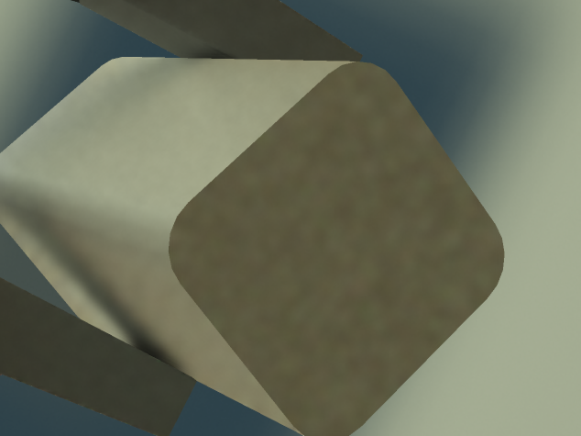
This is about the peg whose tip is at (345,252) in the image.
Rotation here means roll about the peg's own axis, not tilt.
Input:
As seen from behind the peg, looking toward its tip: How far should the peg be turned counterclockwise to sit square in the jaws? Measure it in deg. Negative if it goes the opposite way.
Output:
-21
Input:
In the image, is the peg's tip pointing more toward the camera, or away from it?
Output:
toward
